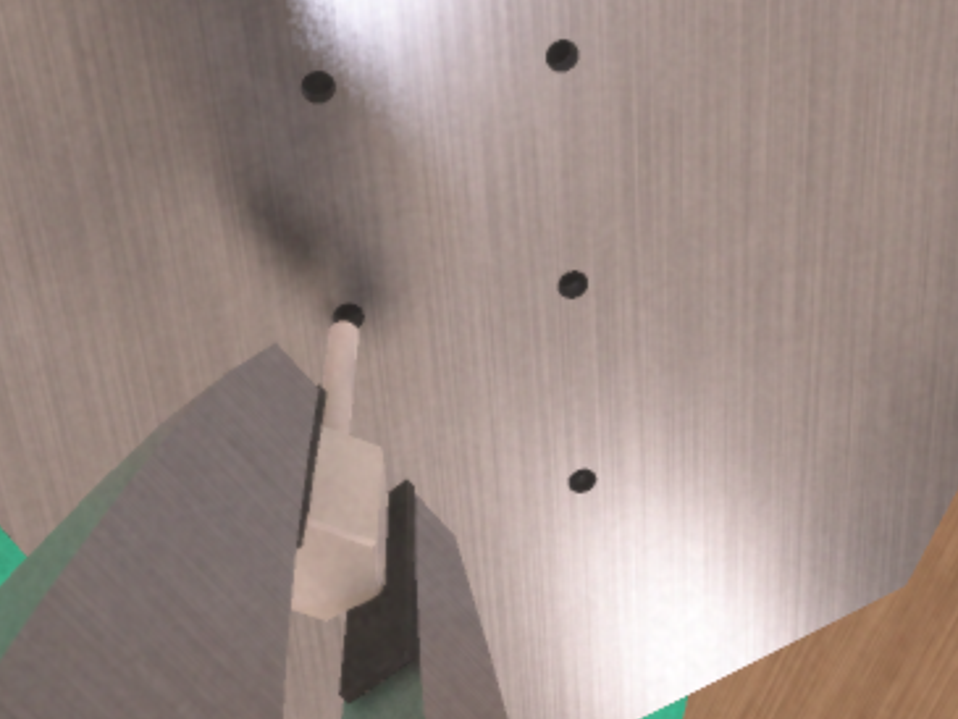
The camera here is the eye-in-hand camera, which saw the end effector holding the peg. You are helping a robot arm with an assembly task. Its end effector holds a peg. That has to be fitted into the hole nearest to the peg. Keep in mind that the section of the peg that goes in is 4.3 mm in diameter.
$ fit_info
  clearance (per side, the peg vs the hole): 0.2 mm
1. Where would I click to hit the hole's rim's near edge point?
(346, 303)
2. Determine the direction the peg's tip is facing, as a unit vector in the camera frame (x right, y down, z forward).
[0.02, -0.45, 0.89]
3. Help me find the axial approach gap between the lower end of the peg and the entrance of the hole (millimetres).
2.4 mm
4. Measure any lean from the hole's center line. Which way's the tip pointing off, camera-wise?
Toward the camera.
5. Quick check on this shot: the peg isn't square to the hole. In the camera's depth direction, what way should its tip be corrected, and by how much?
Away from the camera, 6.1°
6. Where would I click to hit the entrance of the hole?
(348, 317)
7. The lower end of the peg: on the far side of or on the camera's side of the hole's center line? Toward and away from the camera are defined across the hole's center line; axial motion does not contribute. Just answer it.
Far side
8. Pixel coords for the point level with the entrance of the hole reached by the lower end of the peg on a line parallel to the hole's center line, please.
(342, 324)
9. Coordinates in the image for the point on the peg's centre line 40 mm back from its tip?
(319, 556)
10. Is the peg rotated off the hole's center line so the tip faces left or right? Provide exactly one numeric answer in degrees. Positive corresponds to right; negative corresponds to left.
8.4
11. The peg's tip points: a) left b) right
b
